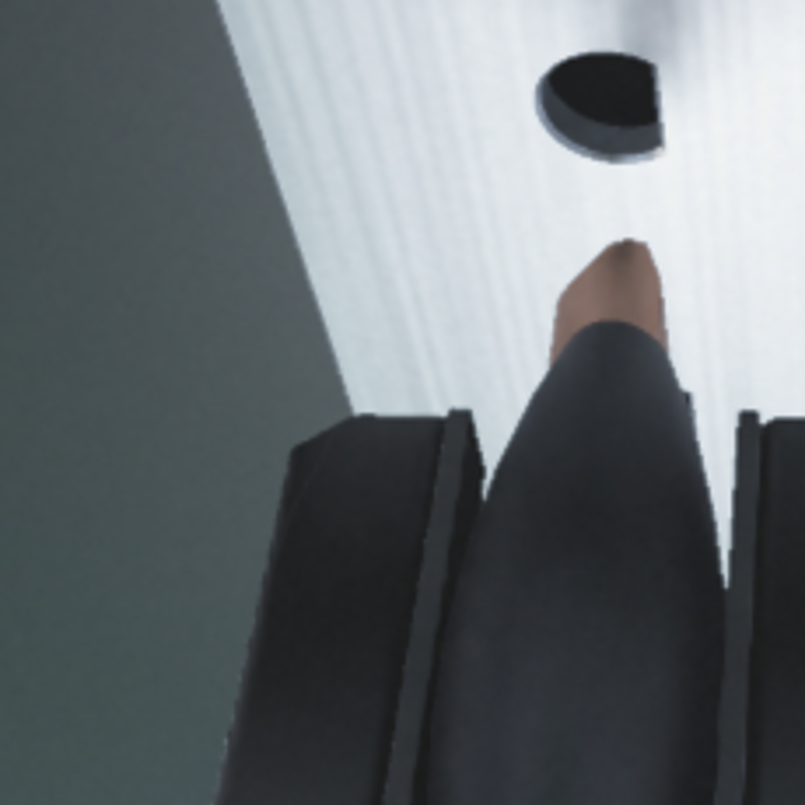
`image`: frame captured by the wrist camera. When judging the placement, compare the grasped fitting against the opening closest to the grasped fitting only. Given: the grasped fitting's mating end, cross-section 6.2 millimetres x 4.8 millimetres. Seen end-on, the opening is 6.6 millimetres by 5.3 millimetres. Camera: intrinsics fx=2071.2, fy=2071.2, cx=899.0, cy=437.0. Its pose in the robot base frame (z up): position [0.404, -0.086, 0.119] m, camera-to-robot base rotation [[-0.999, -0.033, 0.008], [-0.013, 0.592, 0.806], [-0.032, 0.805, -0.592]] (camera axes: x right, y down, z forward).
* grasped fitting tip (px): (631,260)
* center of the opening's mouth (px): (612,109)
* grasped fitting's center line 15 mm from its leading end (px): (603,537)
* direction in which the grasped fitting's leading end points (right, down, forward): [0.00, -0.80, 0.61]
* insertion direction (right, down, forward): [0.03, -0.81, 0.59]
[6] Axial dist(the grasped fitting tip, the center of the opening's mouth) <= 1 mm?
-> no
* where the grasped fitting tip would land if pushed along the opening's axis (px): (645,163)
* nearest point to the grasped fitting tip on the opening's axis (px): (597,207)
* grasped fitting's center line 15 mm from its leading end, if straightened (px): (591,540)
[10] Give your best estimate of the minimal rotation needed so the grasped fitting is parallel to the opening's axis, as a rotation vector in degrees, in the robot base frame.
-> [-1, 2, 0]
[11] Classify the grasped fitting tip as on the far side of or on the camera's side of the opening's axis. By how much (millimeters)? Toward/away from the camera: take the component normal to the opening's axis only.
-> 3.1 mm to the far side
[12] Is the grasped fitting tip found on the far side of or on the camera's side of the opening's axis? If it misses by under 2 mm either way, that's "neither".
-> far side
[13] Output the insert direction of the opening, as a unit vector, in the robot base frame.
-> [0.00, 0.00, -1.00]
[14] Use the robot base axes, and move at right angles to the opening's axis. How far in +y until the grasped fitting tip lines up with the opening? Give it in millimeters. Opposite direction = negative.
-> -3.4
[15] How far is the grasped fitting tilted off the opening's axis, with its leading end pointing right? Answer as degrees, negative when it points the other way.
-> -2
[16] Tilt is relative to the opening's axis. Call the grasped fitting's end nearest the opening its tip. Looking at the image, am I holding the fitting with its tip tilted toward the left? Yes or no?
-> Yes
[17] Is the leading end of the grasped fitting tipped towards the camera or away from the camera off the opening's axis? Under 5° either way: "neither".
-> neither
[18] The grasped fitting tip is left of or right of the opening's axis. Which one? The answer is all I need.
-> right
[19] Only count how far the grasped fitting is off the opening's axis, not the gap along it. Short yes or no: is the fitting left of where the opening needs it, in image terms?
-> No
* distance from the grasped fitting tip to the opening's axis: 3.6 mm
